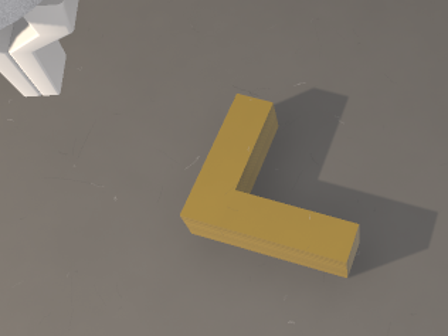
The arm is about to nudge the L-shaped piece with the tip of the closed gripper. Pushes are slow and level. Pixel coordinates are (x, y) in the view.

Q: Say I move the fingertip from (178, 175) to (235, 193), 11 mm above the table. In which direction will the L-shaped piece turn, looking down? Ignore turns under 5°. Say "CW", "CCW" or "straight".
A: straight
